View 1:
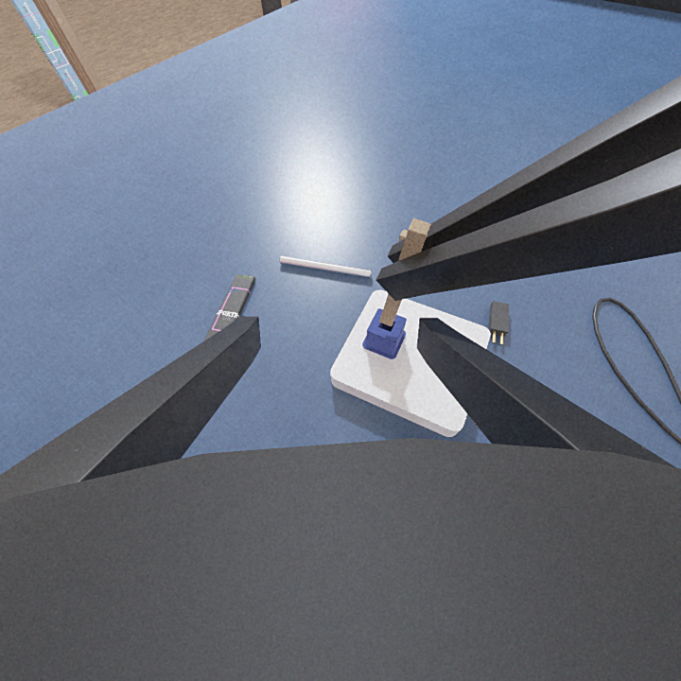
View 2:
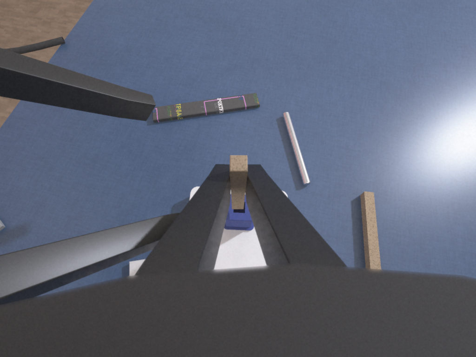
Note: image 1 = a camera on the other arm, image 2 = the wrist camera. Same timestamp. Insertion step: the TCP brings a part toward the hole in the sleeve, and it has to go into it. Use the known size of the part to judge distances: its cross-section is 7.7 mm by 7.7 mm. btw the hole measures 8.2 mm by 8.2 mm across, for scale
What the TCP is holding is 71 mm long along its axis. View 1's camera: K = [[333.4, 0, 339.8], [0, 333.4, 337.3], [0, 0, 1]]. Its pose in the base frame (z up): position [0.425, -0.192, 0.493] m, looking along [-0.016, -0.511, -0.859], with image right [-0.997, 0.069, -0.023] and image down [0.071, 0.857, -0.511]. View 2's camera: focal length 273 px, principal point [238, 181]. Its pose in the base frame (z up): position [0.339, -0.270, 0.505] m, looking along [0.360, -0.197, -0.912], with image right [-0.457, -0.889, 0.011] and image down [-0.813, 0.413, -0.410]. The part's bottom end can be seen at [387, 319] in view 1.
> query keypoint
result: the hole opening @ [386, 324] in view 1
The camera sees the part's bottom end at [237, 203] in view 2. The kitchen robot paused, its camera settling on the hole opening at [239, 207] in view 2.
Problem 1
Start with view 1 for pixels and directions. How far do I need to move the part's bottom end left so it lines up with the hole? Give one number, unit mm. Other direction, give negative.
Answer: -0.3

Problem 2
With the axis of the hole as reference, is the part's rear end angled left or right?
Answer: Right

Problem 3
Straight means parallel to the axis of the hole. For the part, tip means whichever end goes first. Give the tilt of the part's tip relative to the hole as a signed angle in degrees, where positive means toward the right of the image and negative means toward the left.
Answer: -5°

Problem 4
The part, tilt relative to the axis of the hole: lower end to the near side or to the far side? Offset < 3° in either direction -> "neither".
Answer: neither

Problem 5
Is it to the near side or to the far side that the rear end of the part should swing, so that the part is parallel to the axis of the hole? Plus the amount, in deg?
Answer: Far side, 1°

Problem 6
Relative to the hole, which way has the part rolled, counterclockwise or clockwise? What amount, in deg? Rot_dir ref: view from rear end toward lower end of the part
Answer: Counterclockwise, 3°
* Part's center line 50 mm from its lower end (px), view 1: [407, 261]
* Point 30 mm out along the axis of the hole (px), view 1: [392, 293]
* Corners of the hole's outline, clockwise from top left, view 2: [233, 201], [245, 201], [244, 213], [233, 212]
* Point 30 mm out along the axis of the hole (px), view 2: [239, 190]
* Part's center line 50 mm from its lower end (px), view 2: [238, 178]
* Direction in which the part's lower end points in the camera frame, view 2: [-0.01, 0.32, 0.95]
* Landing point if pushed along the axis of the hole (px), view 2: [237, 207]
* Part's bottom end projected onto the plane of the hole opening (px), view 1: [386, 325]

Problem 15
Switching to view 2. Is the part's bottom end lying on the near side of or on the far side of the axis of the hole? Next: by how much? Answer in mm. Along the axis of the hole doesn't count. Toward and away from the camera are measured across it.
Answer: 0.0 mm
